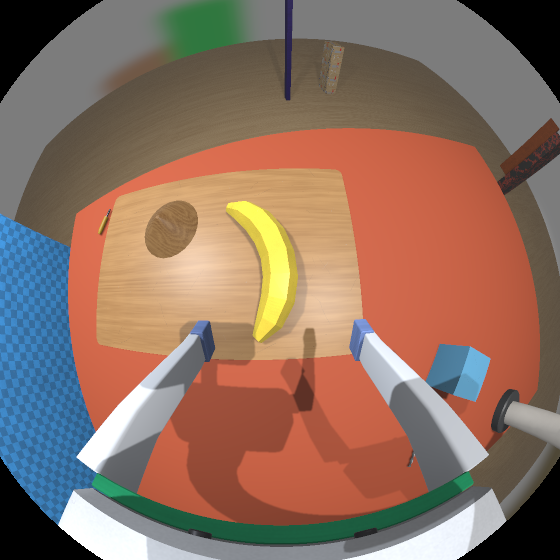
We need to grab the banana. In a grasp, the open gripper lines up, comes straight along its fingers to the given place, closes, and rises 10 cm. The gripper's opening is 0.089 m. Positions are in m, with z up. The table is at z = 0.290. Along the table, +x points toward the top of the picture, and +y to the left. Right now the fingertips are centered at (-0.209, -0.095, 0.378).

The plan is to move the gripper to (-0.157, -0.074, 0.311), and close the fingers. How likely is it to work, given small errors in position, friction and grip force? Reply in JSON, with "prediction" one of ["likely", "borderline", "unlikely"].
{"prediction": "borderline"}

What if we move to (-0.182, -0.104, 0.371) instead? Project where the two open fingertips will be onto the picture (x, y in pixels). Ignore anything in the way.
(229, 295) and (359, 293)

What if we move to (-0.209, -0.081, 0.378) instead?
(193, 333) and (329, 335)
